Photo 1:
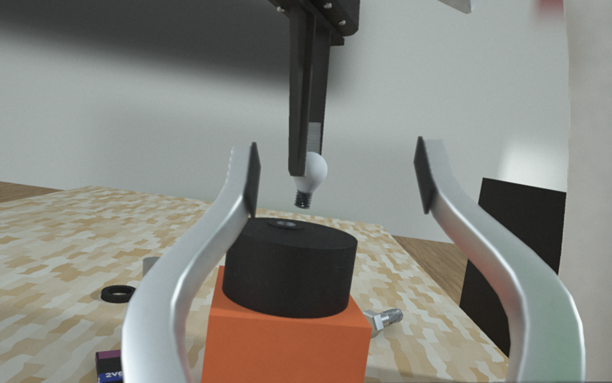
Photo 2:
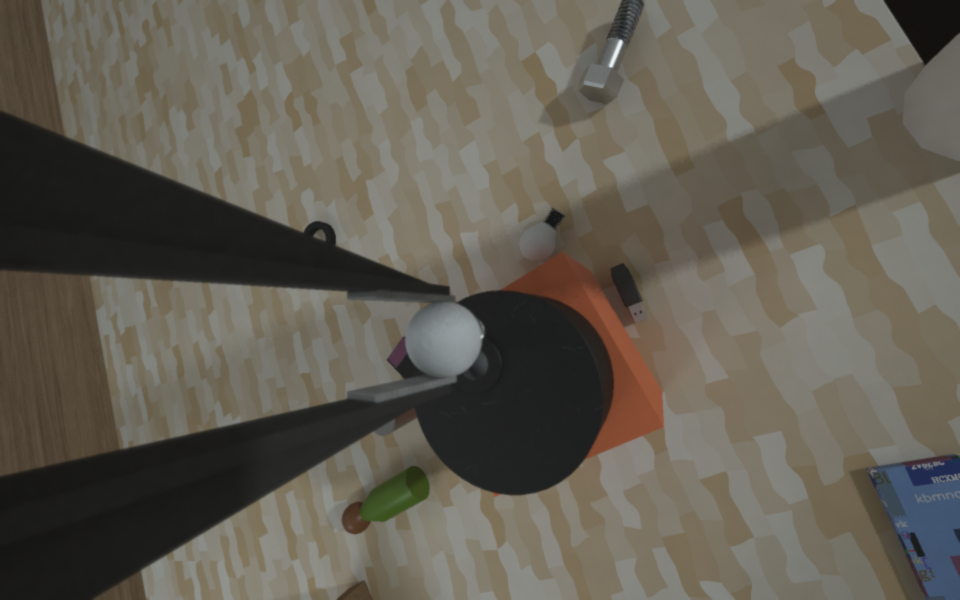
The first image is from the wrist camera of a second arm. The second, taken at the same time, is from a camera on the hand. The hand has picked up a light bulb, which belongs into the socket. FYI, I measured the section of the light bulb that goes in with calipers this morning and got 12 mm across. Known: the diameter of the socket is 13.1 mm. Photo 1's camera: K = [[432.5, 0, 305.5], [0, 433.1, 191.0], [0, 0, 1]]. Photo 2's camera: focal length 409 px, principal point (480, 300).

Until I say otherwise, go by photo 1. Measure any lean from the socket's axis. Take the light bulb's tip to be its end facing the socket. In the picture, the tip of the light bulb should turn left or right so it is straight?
right
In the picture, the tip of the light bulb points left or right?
left
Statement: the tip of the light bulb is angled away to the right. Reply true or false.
false
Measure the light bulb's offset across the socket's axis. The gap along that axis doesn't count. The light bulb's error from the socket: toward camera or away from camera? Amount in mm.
Away from camera, 11.6 mm.
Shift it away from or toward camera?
Toward
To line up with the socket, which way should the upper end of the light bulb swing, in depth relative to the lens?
Away from the lens
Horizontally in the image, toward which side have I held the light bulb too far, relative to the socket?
The right.
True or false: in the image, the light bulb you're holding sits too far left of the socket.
False
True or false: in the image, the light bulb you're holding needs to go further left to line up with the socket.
True
